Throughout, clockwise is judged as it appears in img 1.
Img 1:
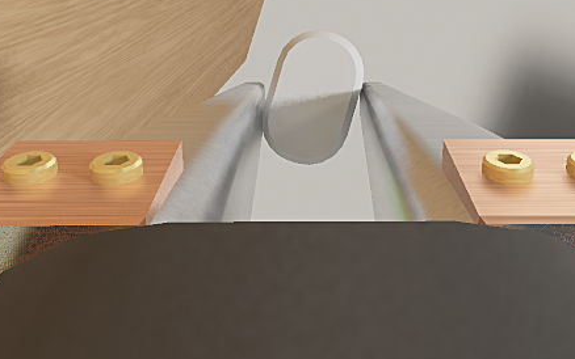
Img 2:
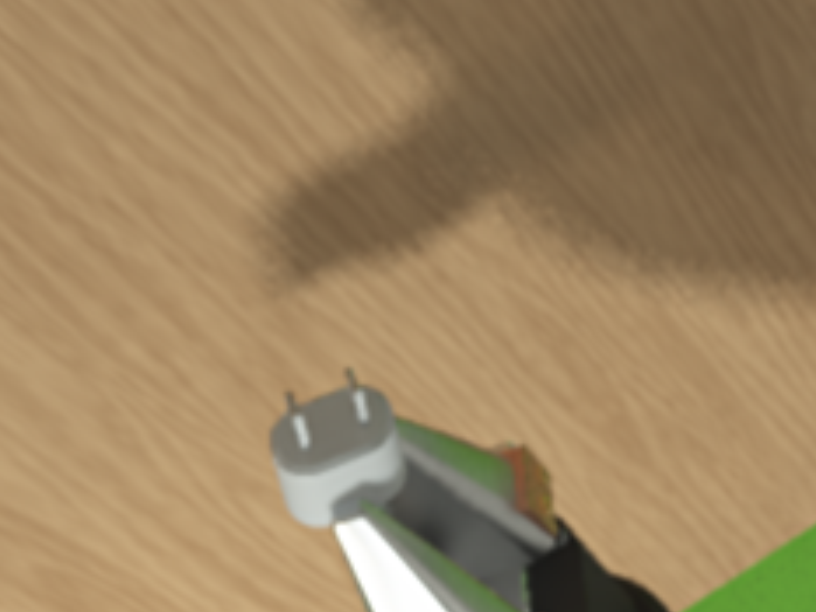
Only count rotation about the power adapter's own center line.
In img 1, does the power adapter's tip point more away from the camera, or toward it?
Away

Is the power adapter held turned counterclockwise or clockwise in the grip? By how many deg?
16.3° clockwise

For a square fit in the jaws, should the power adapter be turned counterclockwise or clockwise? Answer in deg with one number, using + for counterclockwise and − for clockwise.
16.3
